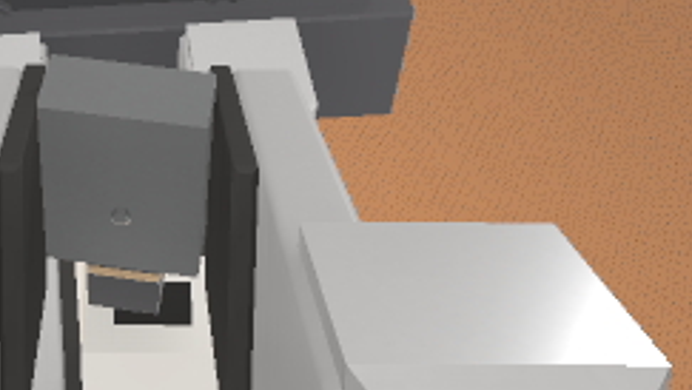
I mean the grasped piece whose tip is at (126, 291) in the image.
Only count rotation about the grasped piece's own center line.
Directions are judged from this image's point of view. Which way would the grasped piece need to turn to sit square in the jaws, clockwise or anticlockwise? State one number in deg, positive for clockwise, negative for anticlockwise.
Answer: -9.1
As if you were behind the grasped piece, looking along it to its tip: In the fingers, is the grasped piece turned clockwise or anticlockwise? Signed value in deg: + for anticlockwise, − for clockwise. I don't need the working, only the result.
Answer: -9.1
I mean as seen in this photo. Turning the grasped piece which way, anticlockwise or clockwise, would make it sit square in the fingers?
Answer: anticlockwise
